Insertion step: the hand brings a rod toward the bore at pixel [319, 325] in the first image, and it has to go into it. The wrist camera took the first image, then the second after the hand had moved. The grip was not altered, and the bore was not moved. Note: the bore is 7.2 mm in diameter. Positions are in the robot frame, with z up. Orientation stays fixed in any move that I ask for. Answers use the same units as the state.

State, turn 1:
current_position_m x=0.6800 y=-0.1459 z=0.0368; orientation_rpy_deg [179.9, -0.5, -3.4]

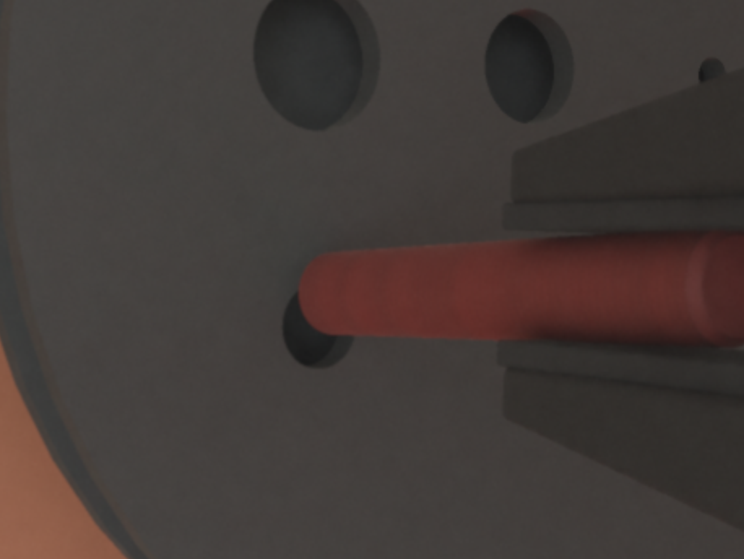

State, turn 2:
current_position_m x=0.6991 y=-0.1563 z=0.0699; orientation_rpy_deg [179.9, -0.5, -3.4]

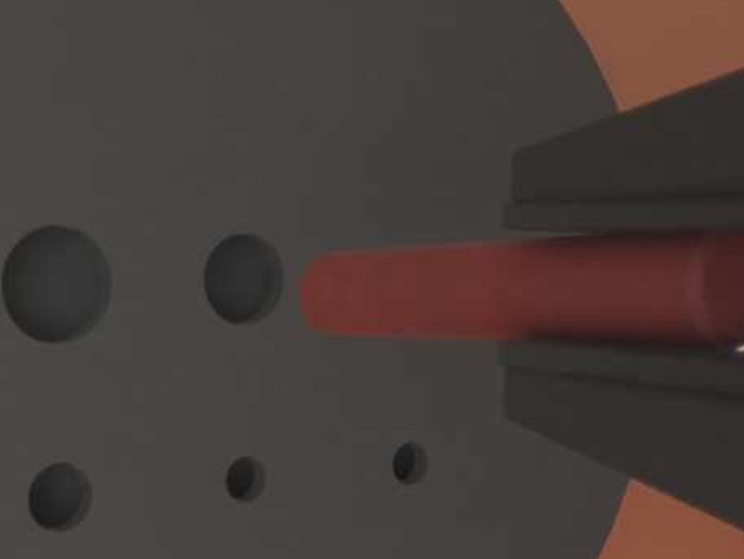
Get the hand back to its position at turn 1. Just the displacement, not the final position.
x=-0.0191 y=0.0104 z=-0.0331

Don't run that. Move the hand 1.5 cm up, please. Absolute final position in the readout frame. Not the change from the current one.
x=0.6991 y=-0.1563 z=0.0849
